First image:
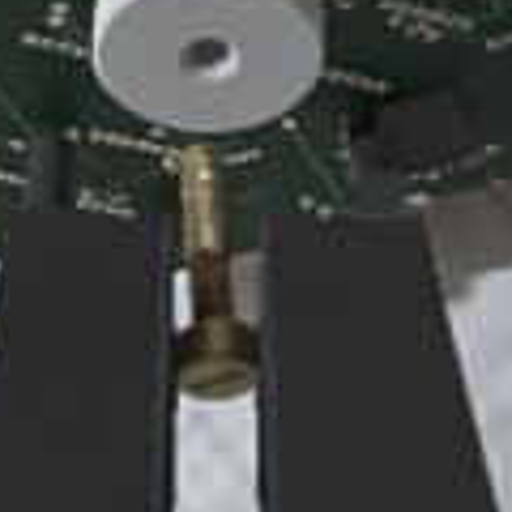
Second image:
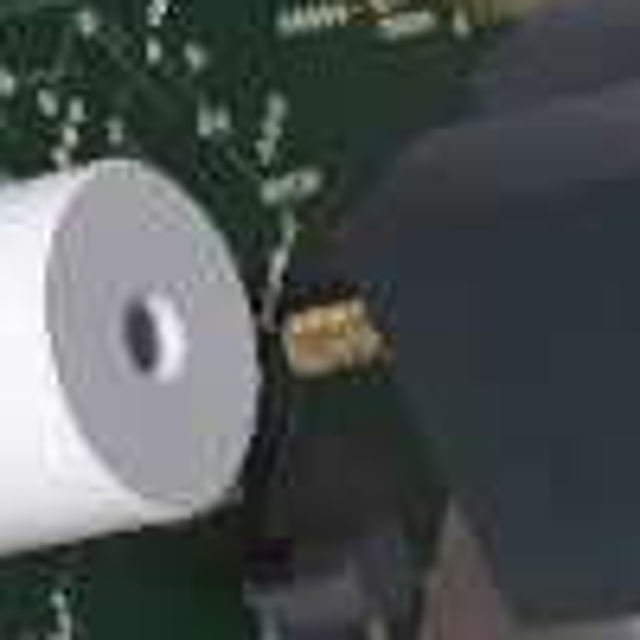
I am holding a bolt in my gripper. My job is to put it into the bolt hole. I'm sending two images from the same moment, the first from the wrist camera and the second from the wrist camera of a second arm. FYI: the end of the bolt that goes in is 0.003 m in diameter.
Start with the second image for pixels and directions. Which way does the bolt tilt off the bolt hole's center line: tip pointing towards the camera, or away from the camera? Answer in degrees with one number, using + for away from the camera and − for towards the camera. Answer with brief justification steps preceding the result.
Tip at x=299, y=346
10 mm back along its center line: x=480, y=298
If it were straight, that would be at x=474, y=305
The difference has a component of 7.6 px away from the camera
At about 11.33 px/mm, that's 7.6 / 11.33 = 0.7 mm
Its back end leans asin(0.7 / 10) = 4° that way, so its tip points towards the camera
=> -4

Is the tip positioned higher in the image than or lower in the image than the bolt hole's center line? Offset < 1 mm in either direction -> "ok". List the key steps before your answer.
Tip at x=299, y=346, bolt hole at x=154, y=336
Gap along the axis ≈ 7.9 mm
Pushed straight in, it lands at x=165, y=377
Its miss has a component of 42.6 px down in the image
Scale that way ≈ 20.78 px/mm
Offset = 42.6 / 20.78 = 2.1 mm
=> lower

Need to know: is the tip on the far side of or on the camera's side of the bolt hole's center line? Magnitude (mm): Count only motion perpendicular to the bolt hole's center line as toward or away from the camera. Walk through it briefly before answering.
The second image: tip at x=299, y=346, bolt hole at x=154, y=336
The first image: tip at x=199, y=157, bolt hole at x=208, y=59
Let g be the gap along the axis, d the offset away from the second image's camera, and s the offset downward in the second image
s ≈ 2.1 mm
In the second image it looks 6.5 mm out along the axis: 0.81 g + 0.58 d = 6.5
In the first image it looks -0.6 mm across the axis (right is positive): 0.93 d - 0.37 s = -0.6
Solving: g = 7.9 mm, d = 0.2 mm
=> far side, 0.2 mm
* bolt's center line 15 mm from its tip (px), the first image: x=214, y=336
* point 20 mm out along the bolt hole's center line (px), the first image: x=207, y=281
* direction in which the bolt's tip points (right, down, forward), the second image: [-0.85, 0.26, 0.46]
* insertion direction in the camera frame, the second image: [-0.82, 0.23, 0.52]
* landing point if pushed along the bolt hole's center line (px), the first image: x=200, y=77

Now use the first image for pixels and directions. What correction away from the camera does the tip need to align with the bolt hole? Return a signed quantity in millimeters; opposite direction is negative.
-2.0

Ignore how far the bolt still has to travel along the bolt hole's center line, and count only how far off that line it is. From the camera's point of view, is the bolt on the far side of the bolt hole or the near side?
The far side
